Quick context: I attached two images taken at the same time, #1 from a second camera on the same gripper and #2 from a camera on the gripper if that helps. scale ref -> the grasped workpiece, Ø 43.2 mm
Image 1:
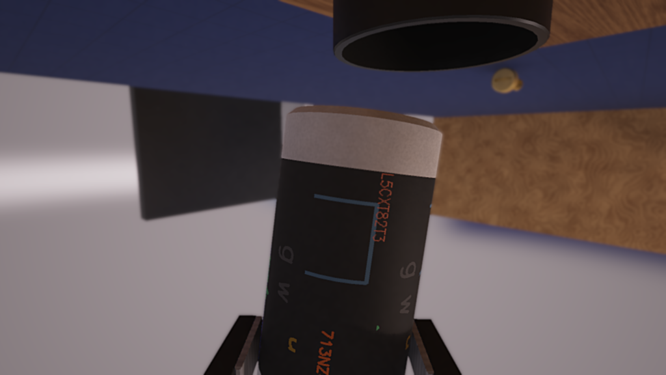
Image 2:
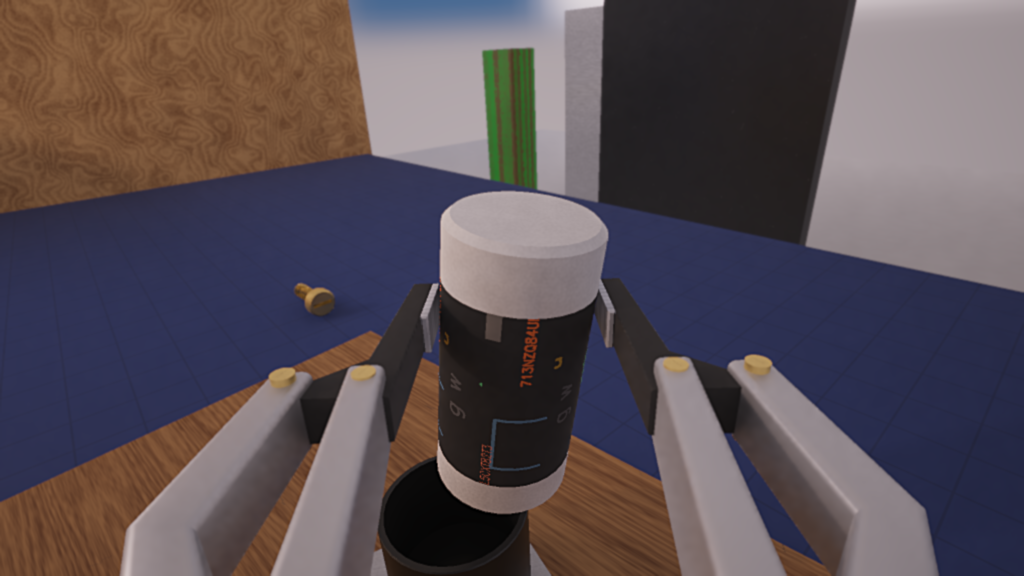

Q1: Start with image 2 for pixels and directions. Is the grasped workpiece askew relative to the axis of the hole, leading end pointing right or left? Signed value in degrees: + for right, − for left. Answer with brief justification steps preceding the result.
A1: Leading end at (501, 462)
50 mm back along its center line: (513, 342)
If it were straight, that would be at (492, 335)
The difference has a component of 19.2 px right
At about 3.34 px/mm, that's 19.2 / 3.34 = 5.7 mm
Its tail end leans asin(5.7 / 50) = 7° that way, so its leading end points left
Answer: -7

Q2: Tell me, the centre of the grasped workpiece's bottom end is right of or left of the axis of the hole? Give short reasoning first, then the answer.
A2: Leading end at (501, 462), hole at (453, 504)
Gap along the axis ≈ 17.6 mm
Pushed straight in, it lands at (503, 500)
Its miss has a component of 50.9 px right
Scale that way ≈ 2.82 px/mm
Offset = 50.9 / 2.82 = 18.0 mm
Answer: right

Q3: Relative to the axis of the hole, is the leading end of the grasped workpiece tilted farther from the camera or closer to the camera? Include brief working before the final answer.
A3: Leading end at (501, 462)
50 mm back along its center line: (513, 342)
If it were straight, that would be at (492, 335)
The difference has a component of 7.2 px closer to the camera
At about 1.71 px/mm, that's 7.2 / 1.71 = 4.2 mm
Its tail end leans asin(4.2 / 50) = 5° that way, so its leading end points farther from the camera
Answer: farther

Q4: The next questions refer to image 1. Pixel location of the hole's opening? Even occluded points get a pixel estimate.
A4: (431, 53)

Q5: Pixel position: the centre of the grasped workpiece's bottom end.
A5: (363, 119)

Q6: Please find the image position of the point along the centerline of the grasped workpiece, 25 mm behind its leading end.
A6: (351, 207)

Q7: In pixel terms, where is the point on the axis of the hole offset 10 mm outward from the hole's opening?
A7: (430, 91)

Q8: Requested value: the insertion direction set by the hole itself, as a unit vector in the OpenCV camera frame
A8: [0.00, -0.99, -0.15]

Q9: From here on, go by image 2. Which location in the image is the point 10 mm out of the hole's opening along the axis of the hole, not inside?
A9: (450, 483)

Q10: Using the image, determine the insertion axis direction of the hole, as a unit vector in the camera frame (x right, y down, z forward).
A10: [0.04, 0.91, 0.42]

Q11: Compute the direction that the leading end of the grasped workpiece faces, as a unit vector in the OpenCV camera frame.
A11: [-0.08, 0.88, 0.48]

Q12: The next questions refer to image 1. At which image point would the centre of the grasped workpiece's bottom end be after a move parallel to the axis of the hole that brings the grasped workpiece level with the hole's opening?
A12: (364, 54)
